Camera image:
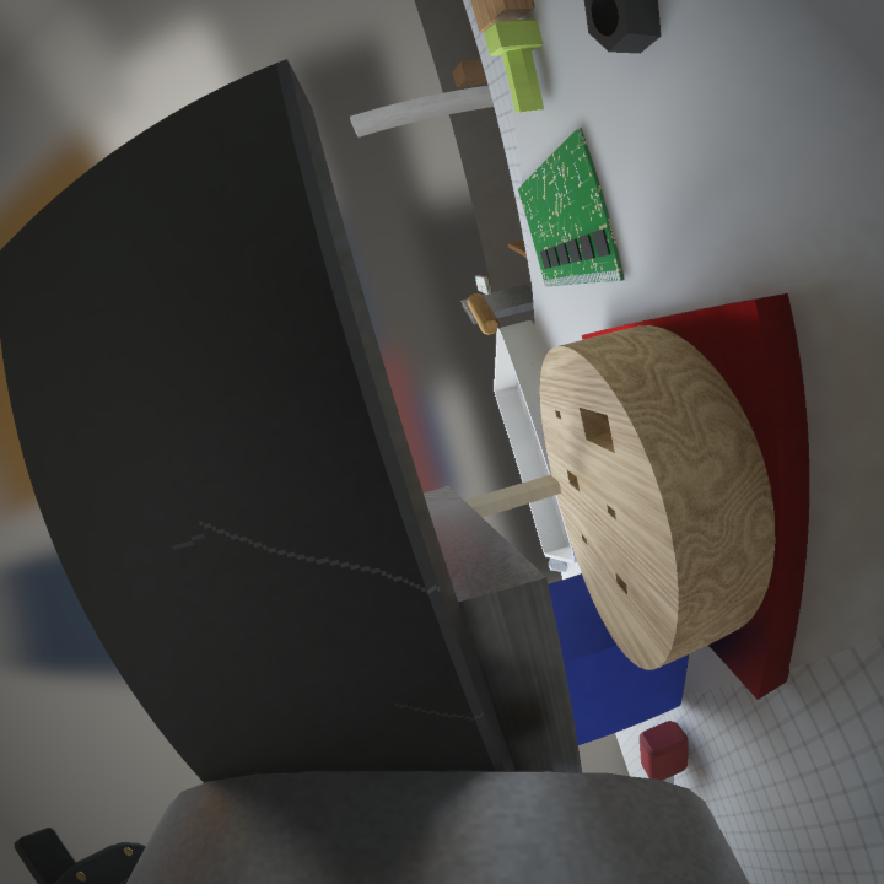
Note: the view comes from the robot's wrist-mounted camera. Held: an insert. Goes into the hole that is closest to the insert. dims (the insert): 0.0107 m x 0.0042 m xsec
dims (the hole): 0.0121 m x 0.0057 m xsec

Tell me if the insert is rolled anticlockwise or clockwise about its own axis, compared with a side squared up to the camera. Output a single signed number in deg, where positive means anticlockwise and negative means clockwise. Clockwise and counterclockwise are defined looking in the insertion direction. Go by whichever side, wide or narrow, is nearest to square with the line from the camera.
-19

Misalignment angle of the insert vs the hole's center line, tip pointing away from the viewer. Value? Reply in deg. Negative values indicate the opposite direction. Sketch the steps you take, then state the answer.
If it were straight, the insert would be seen about 78° from end-on
It's seen about 78° from end-on
Its tail end leans 78 - 78 = 0°
So: 0

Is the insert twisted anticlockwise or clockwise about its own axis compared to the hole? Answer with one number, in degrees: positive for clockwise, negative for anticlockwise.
0

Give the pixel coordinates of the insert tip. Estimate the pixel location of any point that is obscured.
(556, 483)

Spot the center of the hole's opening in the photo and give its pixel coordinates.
(573, 480)

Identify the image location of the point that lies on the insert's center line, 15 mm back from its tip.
(515, 495)

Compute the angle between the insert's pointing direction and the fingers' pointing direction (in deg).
89°

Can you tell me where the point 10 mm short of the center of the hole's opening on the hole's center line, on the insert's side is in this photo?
(546, 488)

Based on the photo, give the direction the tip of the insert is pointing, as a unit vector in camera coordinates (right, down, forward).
[0.96, -0.28, -0.04]

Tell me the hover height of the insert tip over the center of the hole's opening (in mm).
6.3 mm

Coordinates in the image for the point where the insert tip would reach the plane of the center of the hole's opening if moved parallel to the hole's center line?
(572, 478)

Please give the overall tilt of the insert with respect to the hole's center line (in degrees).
0°
